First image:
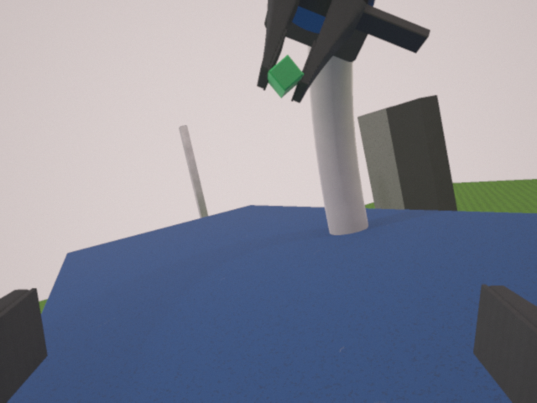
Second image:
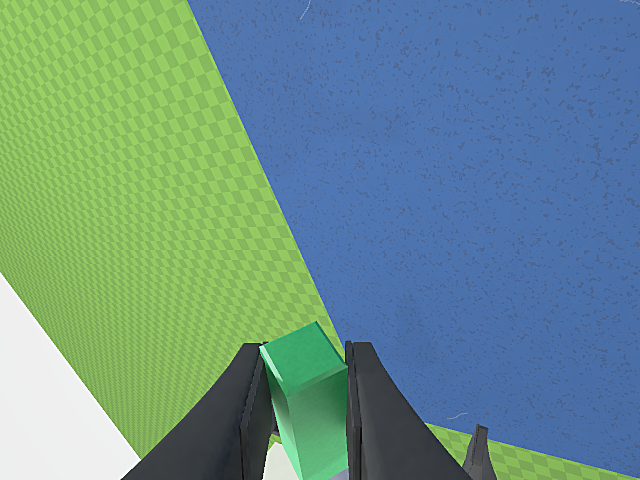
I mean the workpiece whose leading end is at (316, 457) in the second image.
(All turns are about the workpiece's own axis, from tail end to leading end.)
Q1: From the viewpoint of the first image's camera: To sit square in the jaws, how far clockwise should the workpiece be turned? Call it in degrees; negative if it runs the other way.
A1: -28.2
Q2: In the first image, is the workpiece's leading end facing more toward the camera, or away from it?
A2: Toward
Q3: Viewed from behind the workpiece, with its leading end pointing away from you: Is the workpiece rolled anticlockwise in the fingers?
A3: Yes
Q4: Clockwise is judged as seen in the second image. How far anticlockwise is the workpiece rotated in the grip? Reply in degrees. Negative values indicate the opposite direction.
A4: 28.2
